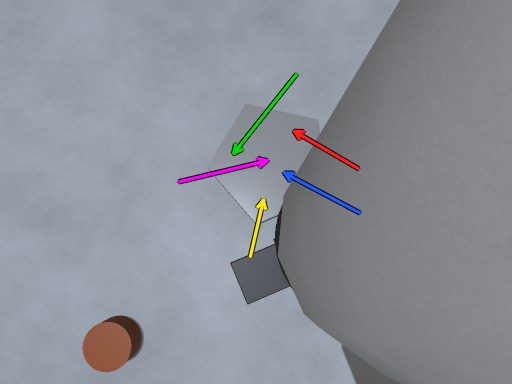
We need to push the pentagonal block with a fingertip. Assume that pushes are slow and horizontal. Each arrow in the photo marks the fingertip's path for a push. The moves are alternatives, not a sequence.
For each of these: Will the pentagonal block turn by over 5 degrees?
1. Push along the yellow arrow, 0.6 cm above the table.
No.
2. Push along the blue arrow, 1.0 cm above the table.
No.
